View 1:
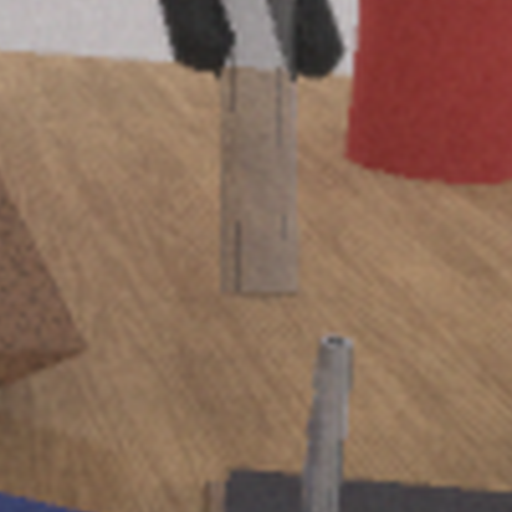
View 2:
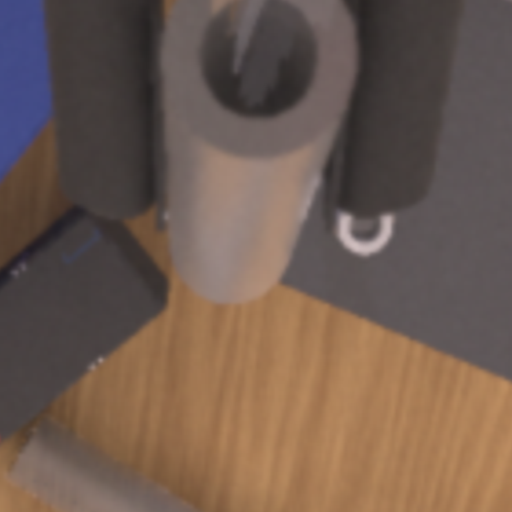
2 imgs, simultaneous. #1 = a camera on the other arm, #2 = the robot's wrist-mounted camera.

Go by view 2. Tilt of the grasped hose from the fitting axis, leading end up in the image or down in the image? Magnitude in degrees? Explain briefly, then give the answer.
Leading end at (230, 241)
50 mm back along its center line: (256, 77)
If it were straight, that would be at (230, 415)
The difference has a component of 325.0 px up in the image
At about 17.48 px/mm, that's 325.0 / 17.48 = 18.6 mm
Its back end leans asin(18.6 / 50) = 22° that way, so its leading end points down in the image
Answer: 22° down
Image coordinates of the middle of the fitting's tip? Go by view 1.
(336, 341)
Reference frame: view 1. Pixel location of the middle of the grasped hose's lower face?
(260, 296)
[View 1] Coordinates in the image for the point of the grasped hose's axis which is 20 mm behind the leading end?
(258, 153)
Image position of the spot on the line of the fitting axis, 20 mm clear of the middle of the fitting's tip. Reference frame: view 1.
(352, 205)
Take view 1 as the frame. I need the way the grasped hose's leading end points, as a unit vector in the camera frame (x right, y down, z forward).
[0.03, 0.99, -0.13]
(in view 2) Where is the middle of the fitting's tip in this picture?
(365, 226)
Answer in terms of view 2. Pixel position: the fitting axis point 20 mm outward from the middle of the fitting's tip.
(383, 277)
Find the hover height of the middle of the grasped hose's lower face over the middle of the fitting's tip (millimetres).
6.9
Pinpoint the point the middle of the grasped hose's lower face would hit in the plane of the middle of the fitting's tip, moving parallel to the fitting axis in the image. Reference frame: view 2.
(230, 225)
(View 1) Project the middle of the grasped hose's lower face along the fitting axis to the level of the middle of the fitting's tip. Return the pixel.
(255, 343)
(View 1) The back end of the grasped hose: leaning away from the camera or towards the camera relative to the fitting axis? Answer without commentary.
away
